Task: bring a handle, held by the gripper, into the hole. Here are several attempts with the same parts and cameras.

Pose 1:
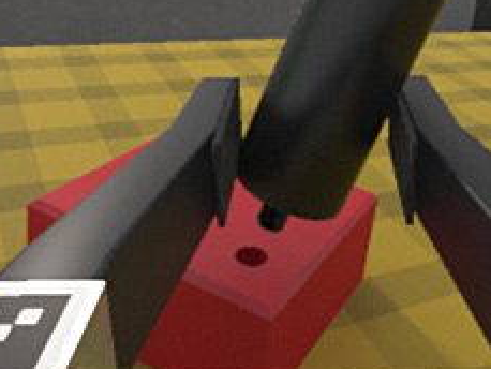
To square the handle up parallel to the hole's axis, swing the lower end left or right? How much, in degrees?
Right, 16 degrees

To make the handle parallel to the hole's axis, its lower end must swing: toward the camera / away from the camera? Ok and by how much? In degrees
Away, 1 degree

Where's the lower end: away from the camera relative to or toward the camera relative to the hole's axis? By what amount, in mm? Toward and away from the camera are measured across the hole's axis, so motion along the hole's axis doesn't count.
Toward, 0.8 mm

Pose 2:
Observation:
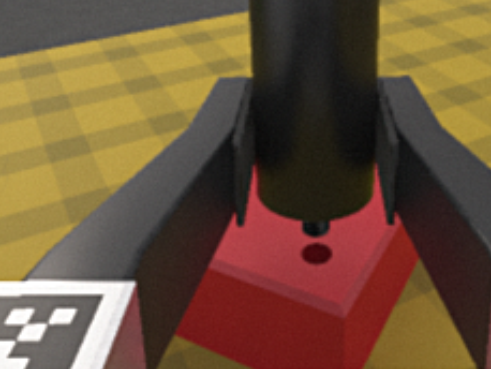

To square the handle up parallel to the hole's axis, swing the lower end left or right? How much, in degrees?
0 degrees

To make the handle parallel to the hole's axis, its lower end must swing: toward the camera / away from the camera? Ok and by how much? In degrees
Away, 4 degrees

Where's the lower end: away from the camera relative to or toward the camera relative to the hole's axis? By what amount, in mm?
Toward, 3.1 mm

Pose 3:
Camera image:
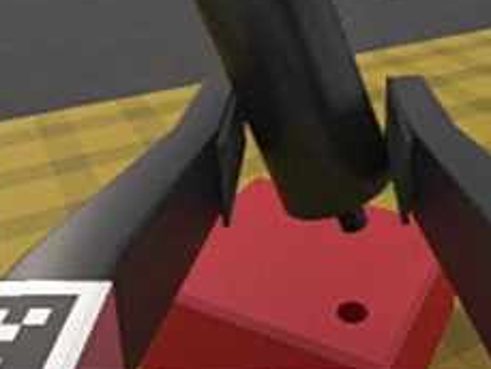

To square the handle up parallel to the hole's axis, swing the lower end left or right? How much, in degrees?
Left, 20 degrees

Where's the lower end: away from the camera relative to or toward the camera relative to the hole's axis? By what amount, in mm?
Toward, 0.1 mm

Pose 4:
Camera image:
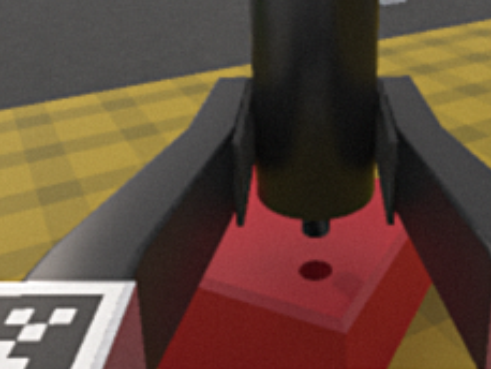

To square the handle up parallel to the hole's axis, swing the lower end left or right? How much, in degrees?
Right, 1 degree

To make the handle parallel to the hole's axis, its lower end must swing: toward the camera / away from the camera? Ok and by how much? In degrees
Toward, 2 degrees

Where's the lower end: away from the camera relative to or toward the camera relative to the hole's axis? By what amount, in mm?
Away, 4.6 mm

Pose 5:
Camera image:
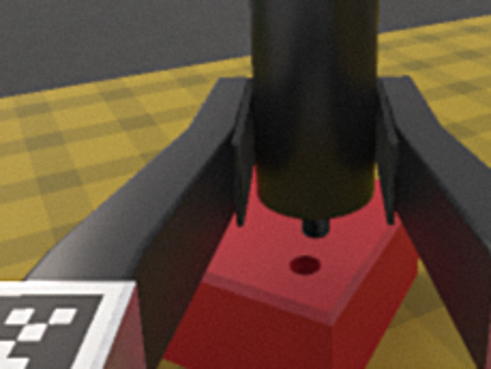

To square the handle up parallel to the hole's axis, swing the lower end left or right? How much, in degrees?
0 degrees

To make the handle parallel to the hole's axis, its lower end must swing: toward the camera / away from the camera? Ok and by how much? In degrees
0 degrees

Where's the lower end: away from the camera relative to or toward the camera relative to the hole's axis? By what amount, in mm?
Toward, 2.5 mm

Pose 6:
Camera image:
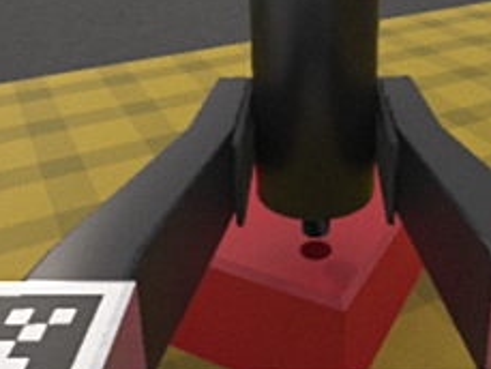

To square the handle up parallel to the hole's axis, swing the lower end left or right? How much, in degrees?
0 degrees

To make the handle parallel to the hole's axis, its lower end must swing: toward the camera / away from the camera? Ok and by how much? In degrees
0 degrees

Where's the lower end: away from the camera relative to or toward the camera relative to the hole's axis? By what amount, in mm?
0.0 mm

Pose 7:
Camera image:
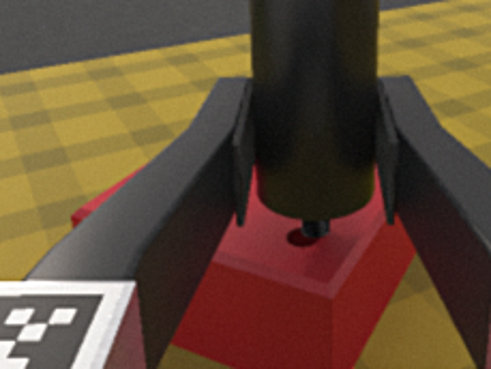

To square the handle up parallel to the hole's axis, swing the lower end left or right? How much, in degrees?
0 degrees

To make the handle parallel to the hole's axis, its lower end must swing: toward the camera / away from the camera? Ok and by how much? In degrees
0 degrees

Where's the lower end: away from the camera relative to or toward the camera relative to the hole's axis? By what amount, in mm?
Away, 1.9 mm
